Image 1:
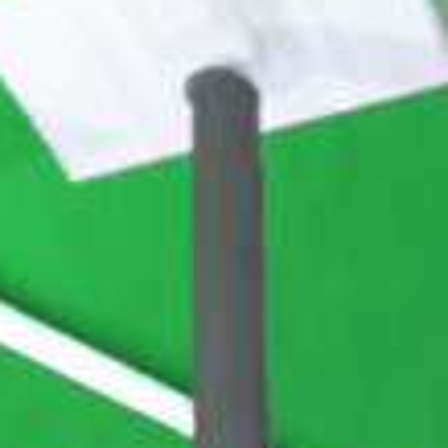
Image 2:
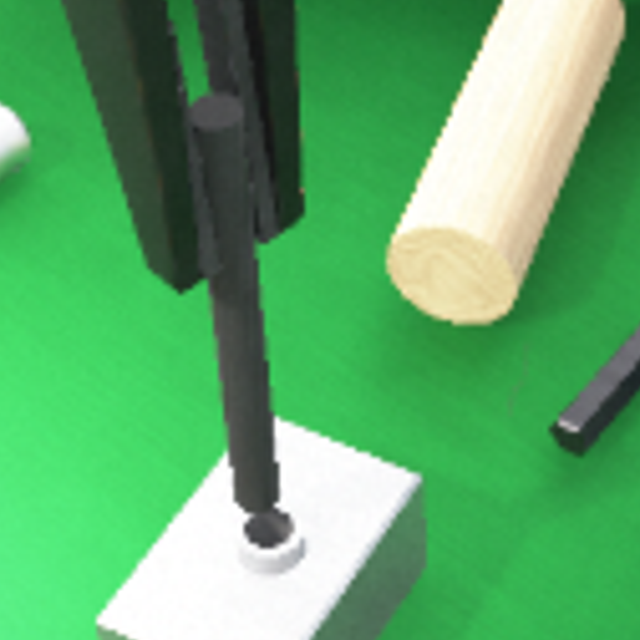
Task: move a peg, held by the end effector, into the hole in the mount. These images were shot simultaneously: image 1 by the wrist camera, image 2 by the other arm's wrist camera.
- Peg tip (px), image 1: [225, 98]
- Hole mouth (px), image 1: [218, 91]
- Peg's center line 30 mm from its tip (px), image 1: [229, 391]
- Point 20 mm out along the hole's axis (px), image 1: [220, 273]
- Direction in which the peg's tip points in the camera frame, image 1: [-0.01, -0.82, 0.57]
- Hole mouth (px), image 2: [269, 528]
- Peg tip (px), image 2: [257, 495]
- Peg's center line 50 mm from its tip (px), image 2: [225, 202]
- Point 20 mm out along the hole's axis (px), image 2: [257, 420]
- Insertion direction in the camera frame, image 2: [0.03, 0.72, 0.69]
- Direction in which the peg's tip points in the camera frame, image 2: [0.03, 0.72, 0.69]
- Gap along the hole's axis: 0.0034 m
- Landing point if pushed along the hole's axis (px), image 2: [259, 512]
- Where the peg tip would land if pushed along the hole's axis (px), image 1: [225, 69]
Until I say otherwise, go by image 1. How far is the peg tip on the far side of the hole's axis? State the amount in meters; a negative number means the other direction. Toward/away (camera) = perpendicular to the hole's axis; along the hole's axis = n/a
-0.0027
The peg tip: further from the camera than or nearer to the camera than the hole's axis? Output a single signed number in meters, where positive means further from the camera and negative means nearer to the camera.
-0.0027
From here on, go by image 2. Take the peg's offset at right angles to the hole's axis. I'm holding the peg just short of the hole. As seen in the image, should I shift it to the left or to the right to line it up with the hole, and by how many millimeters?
To the right, 1.0 mm
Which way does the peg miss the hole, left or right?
left
